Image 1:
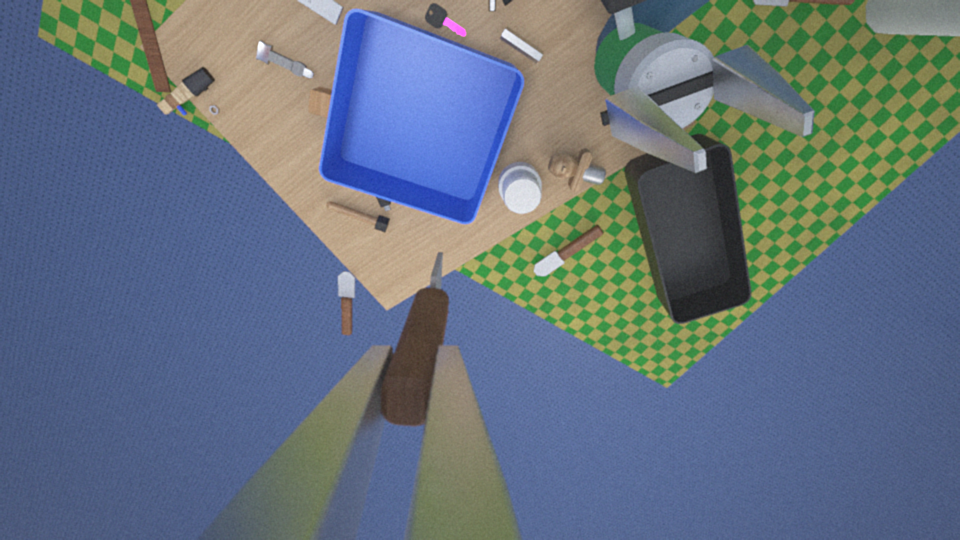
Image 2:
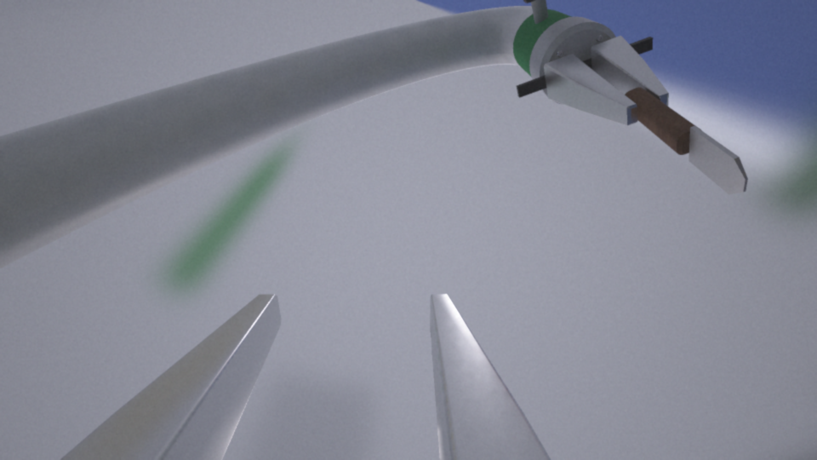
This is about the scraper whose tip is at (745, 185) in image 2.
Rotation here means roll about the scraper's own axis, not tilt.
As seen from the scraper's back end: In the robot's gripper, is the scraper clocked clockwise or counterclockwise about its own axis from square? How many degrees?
clockwise, 5°

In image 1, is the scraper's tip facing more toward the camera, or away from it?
away
